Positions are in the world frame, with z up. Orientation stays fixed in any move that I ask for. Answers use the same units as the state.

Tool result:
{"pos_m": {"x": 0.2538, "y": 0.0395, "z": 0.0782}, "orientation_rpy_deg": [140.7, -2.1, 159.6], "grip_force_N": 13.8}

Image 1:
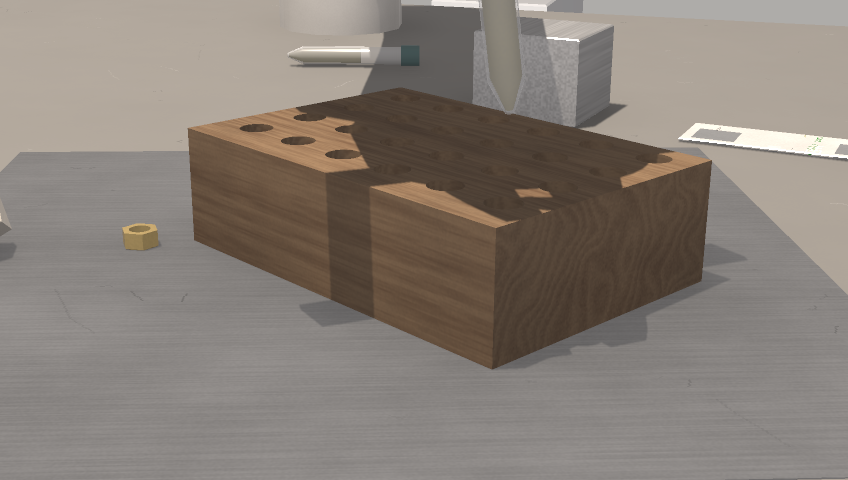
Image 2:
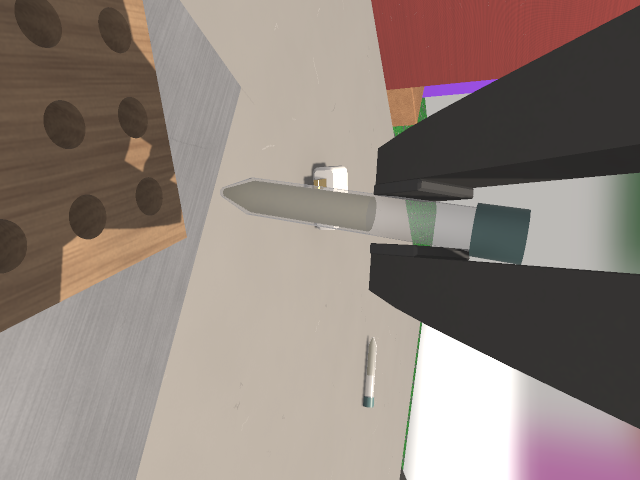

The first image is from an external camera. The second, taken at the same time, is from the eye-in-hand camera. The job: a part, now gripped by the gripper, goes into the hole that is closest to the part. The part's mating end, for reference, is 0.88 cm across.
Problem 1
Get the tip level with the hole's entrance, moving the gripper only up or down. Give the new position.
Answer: {"x": 0.2538, "y": 0.0395, "z": 0.0564}
